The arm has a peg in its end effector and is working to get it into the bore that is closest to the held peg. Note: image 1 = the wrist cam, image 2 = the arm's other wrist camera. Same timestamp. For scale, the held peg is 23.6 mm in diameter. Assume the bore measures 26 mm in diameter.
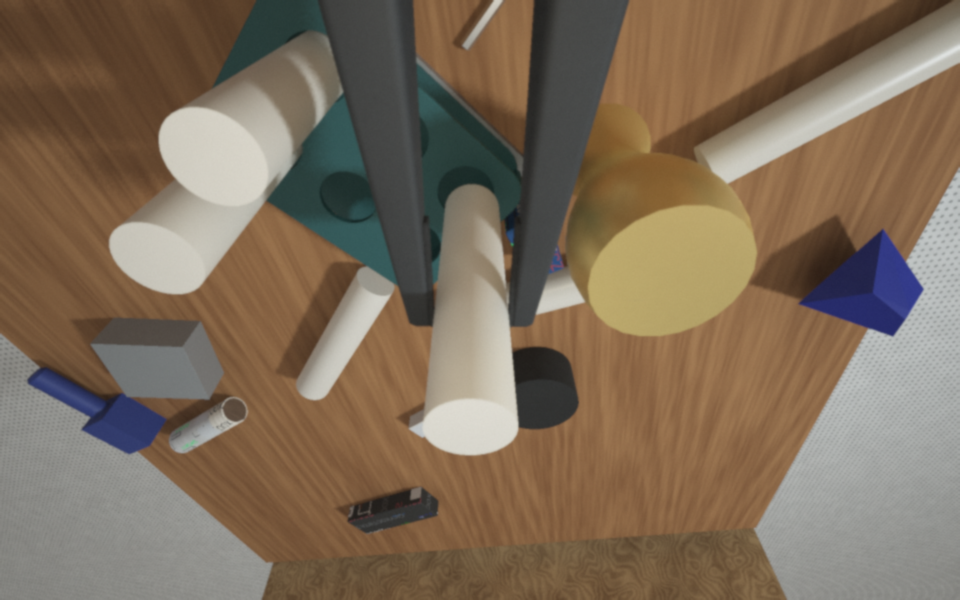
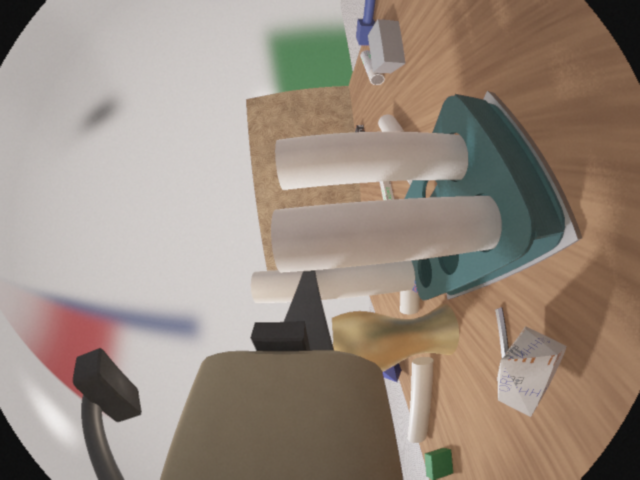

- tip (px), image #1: [472, 209]
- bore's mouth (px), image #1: [465, 193]
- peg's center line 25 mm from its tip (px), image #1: [471, 239]
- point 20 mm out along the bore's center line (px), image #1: [465, 214]
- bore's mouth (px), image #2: [424, 270]
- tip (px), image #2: [408, 274]
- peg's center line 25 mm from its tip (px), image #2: [376, 278]
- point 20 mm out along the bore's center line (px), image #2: [399, 273]
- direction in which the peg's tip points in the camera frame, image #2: [0.99, -0.09, -0.05]
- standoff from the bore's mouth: 11.5 mm
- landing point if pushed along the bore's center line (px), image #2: [422, 272]
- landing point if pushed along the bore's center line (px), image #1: [472, 197]
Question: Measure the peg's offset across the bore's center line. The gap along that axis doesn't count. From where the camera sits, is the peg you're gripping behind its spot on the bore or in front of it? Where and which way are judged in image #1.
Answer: Behind
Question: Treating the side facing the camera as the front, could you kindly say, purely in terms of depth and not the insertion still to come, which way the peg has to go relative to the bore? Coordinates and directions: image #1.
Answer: Toward the front
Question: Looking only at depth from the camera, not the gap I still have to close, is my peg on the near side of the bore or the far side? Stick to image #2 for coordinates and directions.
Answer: It's on the far side.
